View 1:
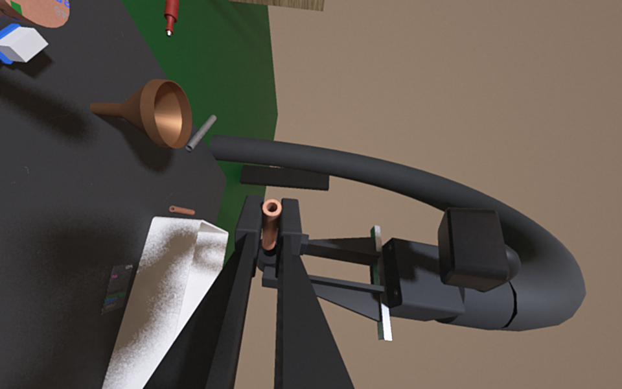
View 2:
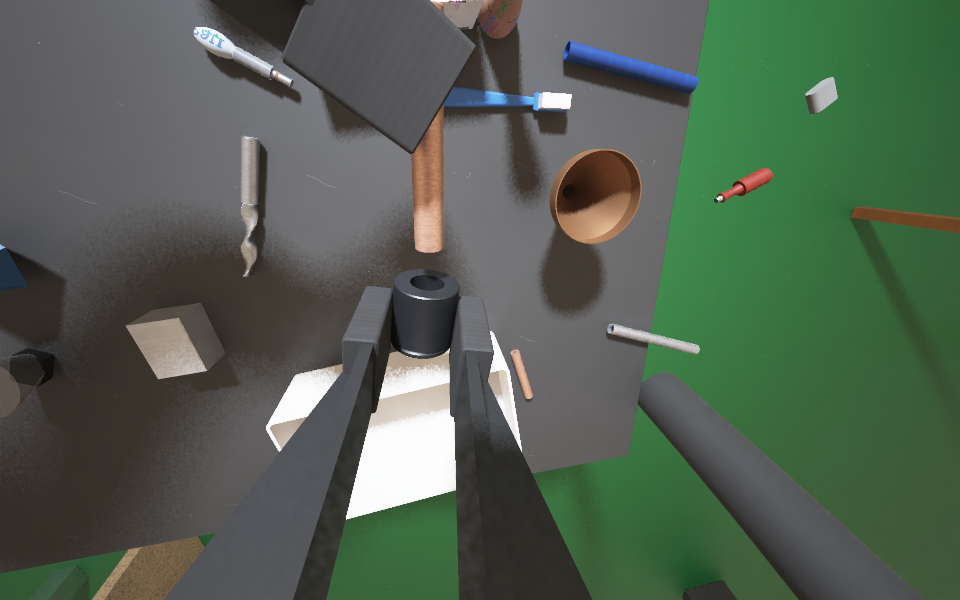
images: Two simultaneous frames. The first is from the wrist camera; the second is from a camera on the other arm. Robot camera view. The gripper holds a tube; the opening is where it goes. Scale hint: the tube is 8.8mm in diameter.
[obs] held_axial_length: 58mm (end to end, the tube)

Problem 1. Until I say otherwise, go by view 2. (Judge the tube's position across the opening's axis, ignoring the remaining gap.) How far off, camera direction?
2 mm too far from the camera.

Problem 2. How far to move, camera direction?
2 mm toward the camera.

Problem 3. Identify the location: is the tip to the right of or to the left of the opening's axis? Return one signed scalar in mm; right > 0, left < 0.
-1

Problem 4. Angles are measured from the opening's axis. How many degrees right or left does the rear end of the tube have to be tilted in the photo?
6.5° right.

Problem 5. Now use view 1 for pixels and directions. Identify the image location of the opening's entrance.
[270, 249]

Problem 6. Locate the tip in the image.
[268, 243]

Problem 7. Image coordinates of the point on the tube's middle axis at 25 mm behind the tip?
[269, 231]

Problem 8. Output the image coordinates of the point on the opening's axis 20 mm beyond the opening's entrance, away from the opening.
[271, 238]

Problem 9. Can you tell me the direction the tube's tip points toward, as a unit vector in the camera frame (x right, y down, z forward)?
[-0.20, 0.48, 0.85]

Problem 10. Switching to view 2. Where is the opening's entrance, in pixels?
[427, 282]

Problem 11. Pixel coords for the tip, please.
[429, 247]

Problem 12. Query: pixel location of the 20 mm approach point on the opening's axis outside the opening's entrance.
[433, 222]

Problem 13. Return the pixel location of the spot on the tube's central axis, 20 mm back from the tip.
[427, 180]

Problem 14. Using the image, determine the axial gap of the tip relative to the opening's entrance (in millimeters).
12

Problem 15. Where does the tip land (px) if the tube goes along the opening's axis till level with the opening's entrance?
[425, 280]

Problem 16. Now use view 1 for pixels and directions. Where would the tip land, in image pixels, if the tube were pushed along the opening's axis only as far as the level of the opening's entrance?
[267, 249]
